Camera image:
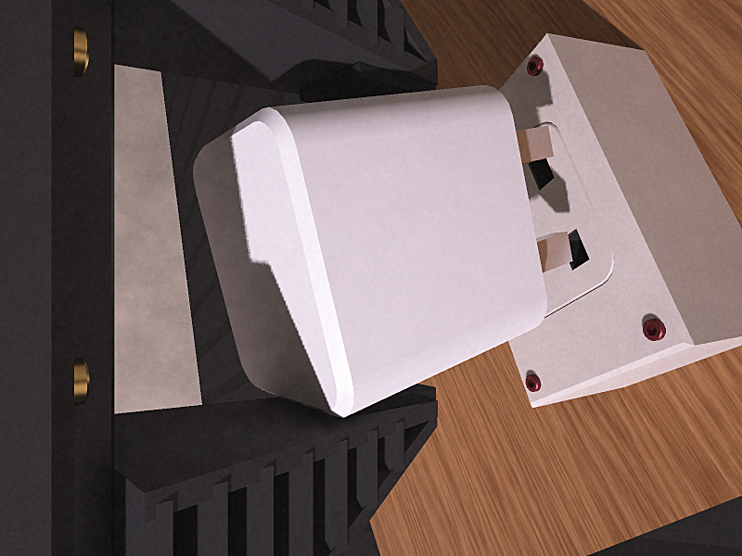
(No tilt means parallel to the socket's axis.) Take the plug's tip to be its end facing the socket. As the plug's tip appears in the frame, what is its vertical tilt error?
Tip tilted up
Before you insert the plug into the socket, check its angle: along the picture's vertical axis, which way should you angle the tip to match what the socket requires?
Down
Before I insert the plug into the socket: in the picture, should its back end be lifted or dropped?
Lifted
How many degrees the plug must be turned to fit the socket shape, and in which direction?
25.1° counterclockwise
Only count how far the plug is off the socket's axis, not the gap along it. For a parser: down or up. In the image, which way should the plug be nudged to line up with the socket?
down
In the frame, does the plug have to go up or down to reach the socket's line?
It has to go down in the frame.
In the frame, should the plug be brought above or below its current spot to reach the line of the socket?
Below
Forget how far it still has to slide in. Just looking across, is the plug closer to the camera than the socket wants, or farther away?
closer
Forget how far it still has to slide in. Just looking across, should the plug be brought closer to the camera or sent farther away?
farther away
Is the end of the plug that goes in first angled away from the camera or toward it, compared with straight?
away
